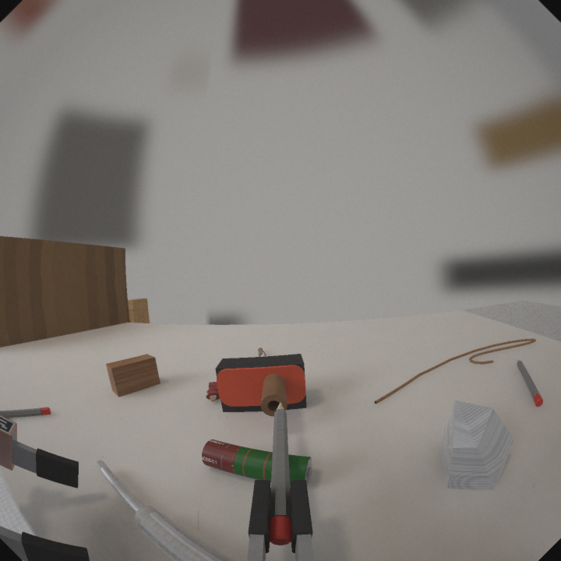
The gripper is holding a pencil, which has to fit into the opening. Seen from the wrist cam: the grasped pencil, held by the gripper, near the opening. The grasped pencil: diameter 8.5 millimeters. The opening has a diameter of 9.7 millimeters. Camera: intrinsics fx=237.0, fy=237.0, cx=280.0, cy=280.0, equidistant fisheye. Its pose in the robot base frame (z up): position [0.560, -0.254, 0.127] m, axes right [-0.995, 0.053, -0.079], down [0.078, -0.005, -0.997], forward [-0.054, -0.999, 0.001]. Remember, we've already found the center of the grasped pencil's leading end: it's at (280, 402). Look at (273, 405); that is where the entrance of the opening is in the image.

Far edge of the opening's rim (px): (273, 411)
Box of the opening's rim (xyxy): [267, 400, 280, 411]
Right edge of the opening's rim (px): (280, 405)
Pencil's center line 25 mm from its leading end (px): (280, 420)
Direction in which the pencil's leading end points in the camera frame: [0.00, 0.00, 1.00]
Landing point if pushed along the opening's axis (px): (280, 402)
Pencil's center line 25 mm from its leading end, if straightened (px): (281, 420)
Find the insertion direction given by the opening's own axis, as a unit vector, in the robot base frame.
[-0.04, -1.00, 0.00]
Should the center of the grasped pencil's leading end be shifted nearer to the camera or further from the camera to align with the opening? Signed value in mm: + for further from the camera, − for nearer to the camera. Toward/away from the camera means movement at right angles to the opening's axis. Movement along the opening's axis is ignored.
+3.1
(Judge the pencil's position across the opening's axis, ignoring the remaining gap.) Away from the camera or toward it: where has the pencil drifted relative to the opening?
Toward it
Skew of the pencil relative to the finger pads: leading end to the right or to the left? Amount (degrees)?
0°
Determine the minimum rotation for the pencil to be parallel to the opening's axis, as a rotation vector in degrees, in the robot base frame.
[0, 0, 1]
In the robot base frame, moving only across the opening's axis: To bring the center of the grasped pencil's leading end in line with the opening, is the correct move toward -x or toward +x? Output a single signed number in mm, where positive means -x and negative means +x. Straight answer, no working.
-5.2
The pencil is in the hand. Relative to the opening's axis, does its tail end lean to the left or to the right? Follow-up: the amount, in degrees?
1° left
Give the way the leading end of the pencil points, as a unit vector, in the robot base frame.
[-0.05, -1.00, 0.00]
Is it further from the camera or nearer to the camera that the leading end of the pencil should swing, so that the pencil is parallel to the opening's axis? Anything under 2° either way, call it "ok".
ok
